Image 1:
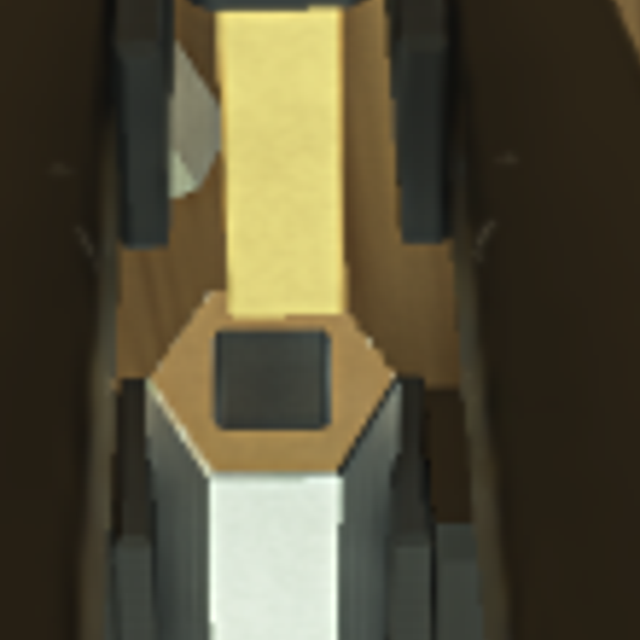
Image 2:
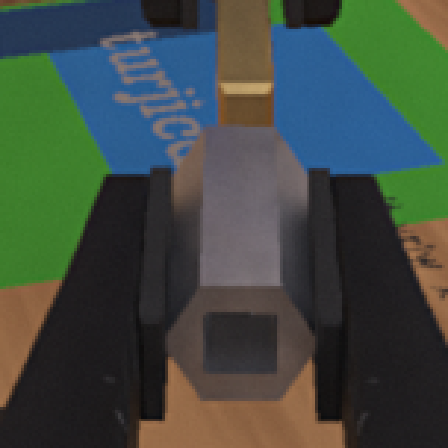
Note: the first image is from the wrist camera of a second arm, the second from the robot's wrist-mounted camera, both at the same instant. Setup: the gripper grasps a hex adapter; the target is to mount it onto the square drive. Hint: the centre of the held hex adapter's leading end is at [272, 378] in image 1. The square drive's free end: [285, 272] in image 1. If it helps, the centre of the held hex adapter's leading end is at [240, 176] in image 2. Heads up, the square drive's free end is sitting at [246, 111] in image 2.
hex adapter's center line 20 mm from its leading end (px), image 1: [272, 595]
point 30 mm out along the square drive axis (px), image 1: [292, 563]
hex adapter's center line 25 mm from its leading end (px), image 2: [240, 328]
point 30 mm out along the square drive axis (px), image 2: [253, 301]
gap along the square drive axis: 0.0109 m
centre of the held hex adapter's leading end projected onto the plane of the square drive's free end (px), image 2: [238, 113]
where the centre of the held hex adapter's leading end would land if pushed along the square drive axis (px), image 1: [269, 267]
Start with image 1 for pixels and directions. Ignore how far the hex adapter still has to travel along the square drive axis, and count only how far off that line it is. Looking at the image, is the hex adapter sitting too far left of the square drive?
Yes
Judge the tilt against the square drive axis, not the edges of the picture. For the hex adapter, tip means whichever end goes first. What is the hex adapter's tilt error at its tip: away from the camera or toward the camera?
The tip is off by 5° away from the camera.
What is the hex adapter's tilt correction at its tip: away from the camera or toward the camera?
The tip needs 5° toward the camera.
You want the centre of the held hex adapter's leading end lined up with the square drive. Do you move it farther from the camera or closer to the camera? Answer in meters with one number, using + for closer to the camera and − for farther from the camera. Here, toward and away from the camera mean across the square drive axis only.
0.0004
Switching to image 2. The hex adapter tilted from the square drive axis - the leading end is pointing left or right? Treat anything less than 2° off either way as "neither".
neither
